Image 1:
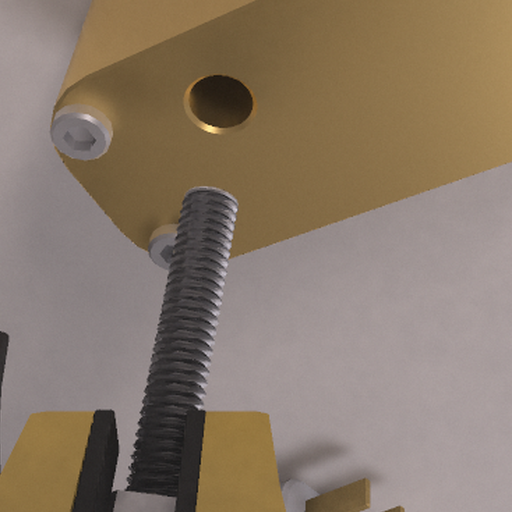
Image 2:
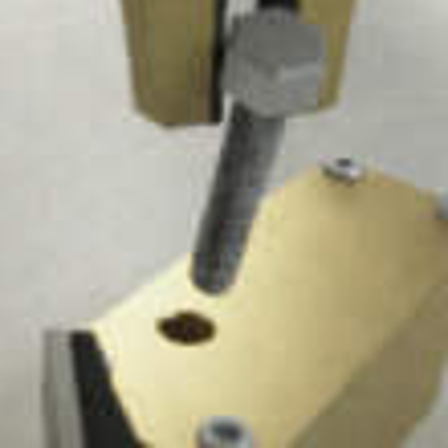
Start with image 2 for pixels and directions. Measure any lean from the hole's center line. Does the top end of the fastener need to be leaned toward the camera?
No
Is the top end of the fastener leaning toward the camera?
Yes
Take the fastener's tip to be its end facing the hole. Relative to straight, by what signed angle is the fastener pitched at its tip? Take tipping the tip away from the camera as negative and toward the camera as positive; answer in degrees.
-18.7°
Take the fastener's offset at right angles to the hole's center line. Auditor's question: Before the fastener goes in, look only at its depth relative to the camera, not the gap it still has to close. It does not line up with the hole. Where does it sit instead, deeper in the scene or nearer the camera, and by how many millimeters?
Nearer the camera, 4 mm
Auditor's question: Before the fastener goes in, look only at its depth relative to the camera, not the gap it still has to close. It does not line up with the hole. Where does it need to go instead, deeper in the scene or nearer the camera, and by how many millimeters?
Deeper in the scene, 4 mm
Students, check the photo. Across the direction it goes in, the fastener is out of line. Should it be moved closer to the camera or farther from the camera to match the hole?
Farther
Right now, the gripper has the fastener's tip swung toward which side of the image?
Left
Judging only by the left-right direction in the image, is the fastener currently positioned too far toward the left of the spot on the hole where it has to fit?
No
